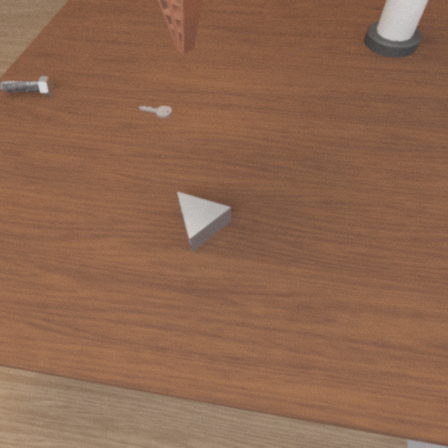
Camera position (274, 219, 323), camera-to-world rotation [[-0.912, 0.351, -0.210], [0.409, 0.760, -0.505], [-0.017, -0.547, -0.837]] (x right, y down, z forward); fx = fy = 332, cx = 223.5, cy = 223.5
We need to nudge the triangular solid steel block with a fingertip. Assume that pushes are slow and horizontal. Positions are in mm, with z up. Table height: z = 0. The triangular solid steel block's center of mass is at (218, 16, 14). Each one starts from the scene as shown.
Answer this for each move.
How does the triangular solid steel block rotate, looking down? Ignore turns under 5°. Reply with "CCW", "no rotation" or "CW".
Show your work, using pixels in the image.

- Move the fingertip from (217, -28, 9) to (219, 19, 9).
Center of mass: (200, 219)
Path: (187, 193) to (200, 223)
Looking along the push, its line passes 1 mm right of the center of mass.
The fingertip meets that side 43° from head-on, so it slides along it, and the force ends up right of the center of mass.
That turns it counterclockwise.
Answer: CCW

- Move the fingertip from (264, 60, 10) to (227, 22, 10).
Center of mass: (200, 219)
Path: (175, 268) to (195, 227)
Looking along the push, its line passes 2 mm left of the center of mass.
The fingertip meets that side 54° from head-on, so it slides along it, and the force ends up right of the center of mass.
That turns it counterclockwise.
Answer: CCW

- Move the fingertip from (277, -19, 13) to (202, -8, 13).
Center of mass: (200, 219)
Path: (140, 214) to (205, 198)
Looking along the push, its line passes 27 mm left of the center of mass.
Pushing on the left turns it clockwise.
Answer: CW

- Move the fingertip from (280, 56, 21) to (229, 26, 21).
Center of mass: (200, 219)
Path: (157, 266) to (193, 225)
Looking along the push, its line passes 3 mm right of the center of mass.
The fingertip meets that side 39° from head-on, so it slides along it, and the force ends up right of the center of mass.
That turns it counterclockwise.
Answer: CCW

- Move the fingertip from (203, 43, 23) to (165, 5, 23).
Center of mass: (200, 219)
Path: (222, 228) to (238, 191)
Looking along the push, its line passes 30 mm right of the center of mass.
Pushing on the right turns it counterclockwise.
Answer: CCW

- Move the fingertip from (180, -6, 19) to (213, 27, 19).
Center of mass: (200, 219)
Path: (222, 190) to (207, 222)
Looking along the push, its line passes 12 mm left of the center of mass.
Pushing on the left turns it clockwise.
Answer: CW

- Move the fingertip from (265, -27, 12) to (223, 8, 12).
Center of mass: (200, 219)
Path: (149, 206) to (193, 216)
Looking along the push, its line passes 3 mm left of the center of mass.
The fingertip meets that side 31° from head-on, so it slides along it, and the force ends up left of the center of mass.
That turns it clockwise.
Answer: CW

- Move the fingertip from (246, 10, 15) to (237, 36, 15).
Center of mass: (200, 219)
Path: (174, 223) to (190, 238)
Looking along the push, its line passes 24 mm right of the center of mass.
Pushing on the right turns it counterclockwise.
Answer: CCW
